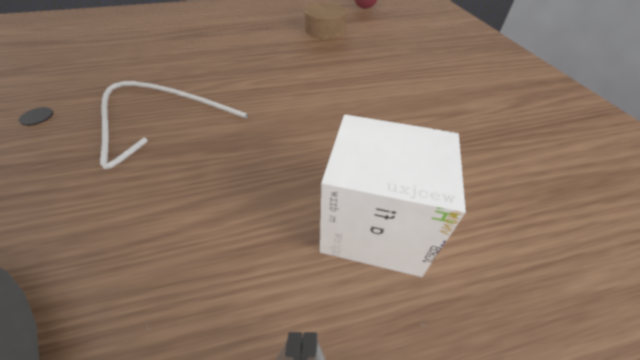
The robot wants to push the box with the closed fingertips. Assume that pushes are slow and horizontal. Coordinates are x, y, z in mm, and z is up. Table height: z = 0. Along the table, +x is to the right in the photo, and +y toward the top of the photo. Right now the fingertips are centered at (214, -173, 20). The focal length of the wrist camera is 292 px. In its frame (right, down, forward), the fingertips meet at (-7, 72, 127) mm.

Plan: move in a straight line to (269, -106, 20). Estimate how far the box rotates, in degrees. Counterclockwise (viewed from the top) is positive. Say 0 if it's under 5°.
26
